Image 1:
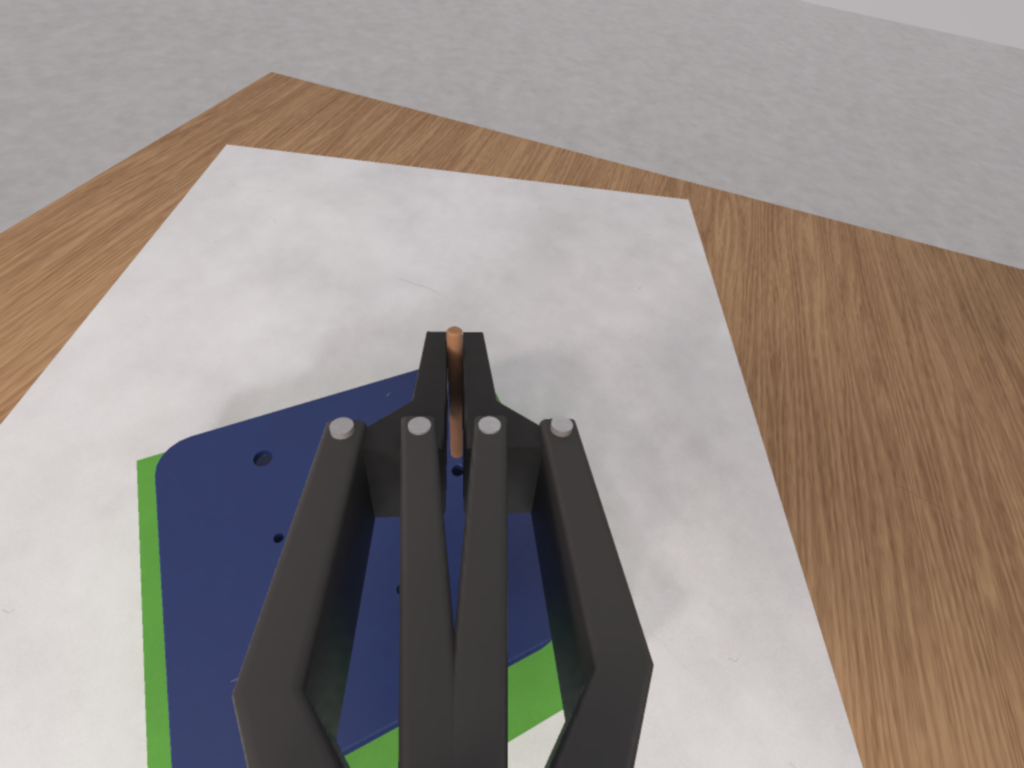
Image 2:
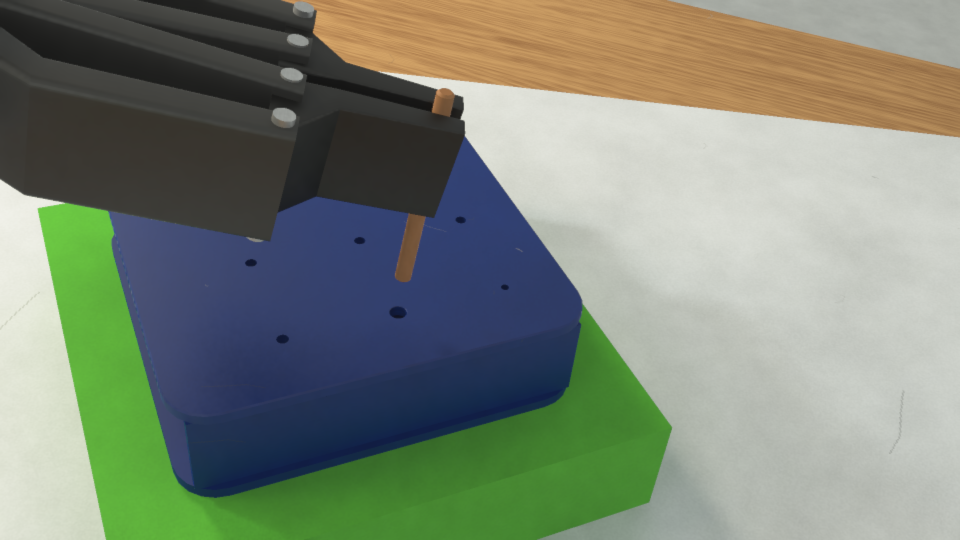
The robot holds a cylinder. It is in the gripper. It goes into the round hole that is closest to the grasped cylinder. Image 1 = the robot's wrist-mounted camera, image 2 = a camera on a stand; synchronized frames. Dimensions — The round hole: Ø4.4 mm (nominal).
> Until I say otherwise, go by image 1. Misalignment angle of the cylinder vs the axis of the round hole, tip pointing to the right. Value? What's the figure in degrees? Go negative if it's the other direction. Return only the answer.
1
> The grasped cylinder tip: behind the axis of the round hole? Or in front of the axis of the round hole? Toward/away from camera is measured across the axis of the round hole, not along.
Behind
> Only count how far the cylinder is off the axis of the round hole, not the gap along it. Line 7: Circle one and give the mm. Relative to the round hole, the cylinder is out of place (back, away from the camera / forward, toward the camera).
Back, away from the camera, 0.6 mm
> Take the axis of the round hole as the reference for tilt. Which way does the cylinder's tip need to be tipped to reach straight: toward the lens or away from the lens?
Away from the lens, by 8°.
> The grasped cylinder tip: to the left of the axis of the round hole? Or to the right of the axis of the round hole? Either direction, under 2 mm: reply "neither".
neither
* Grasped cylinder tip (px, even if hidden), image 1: (456, 453)
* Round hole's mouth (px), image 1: (457, 470)
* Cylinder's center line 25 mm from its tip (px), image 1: (455, 404)
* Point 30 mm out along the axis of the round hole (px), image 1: (458, 426)
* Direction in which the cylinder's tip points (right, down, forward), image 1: [-0.07, 0.69, 0.72]
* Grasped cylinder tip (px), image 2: (402, 278)
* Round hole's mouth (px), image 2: (398, 312)
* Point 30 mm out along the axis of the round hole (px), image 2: (402, 218)
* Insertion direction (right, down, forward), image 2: [-0.08, 0.75, 0.65]
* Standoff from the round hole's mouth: 11.1 mm
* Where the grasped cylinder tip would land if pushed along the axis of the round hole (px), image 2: (400, 311)
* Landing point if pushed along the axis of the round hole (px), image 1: (456, 468)
